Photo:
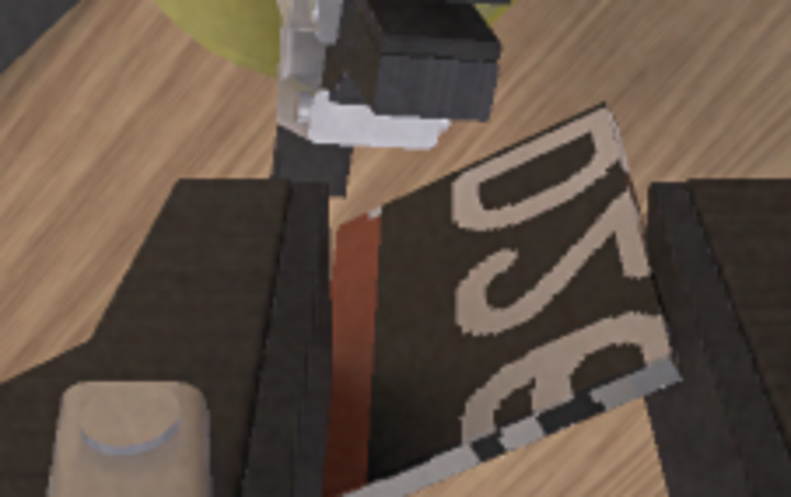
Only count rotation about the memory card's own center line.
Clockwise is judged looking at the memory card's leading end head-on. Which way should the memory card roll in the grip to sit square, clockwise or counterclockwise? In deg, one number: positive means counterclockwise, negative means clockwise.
29
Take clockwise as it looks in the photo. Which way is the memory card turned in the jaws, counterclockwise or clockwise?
counterclockwise
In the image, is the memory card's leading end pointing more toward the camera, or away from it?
away
